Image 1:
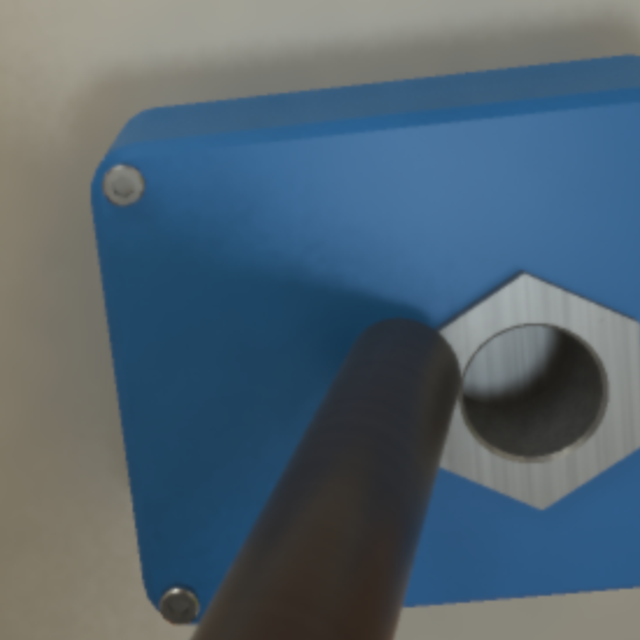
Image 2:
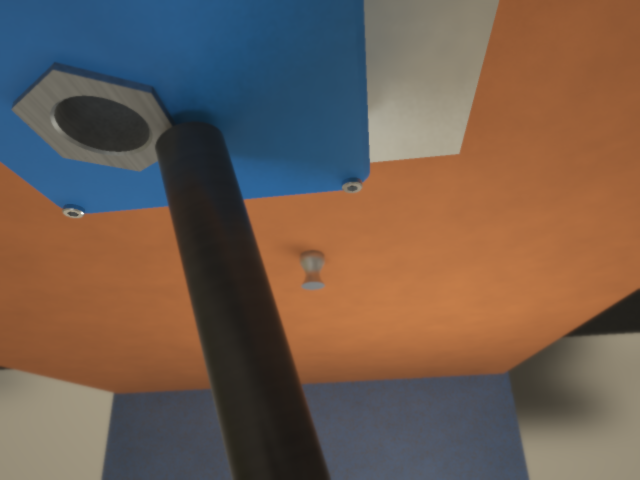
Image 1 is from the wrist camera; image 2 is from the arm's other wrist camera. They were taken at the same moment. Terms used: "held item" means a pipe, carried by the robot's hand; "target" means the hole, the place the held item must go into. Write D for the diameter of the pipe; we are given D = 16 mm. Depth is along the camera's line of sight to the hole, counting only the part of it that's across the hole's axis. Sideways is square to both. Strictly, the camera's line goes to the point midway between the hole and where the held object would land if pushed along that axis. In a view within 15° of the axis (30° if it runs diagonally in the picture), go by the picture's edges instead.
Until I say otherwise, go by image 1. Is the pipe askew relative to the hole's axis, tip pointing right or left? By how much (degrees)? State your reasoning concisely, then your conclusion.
Tip at (403, 372)
50 mm back along its center line: (326, 563)
If it were straight, that would be at (479, 575)
The difference has a component of 132.2 px left
At about 10.19 px/mm, that's 132.2 / 10.19 = 13.0 mm
Its rear end leans asin(13.0 / 50) = 15° that way, so its tip points right
So: right, 15°
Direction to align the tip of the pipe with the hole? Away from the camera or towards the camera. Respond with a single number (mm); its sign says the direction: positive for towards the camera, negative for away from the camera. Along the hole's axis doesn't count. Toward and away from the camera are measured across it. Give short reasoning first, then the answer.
Image 1: tip at (403, 372), hole at (533, 394)
Image 2: tip at (190, 145), hole at (103, 128)
Let g be the gap along the axis, d the offset away from image 1's camera, and s the offset to the right in image 1
s ≈ -15.0 mm
In image 1 it looks -11.2 mm out along the axis: 0.46 g + 0.88 d + 0.09 s = -11.2
In image 2 it looks -1.2 mm out along the axis: 0.82 g - 0.32 d + 0.48 s = -1.2
Solving: g = 2.4 mm, d = -12.5 mm
So: -12.5
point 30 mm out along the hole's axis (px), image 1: (601, 500)
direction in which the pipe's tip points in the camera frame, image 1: [0.32, -0.16, 0.93]
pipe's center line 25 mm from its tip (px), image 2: (215, 236)
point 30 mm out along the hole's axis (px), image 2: (79, 248)
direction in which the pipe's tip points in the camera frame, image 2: [-0.32, -0.86, 0.40]
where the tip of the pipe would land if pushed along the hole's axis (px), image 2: (191, 137)
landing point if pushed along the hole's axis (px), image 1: (400, 365)
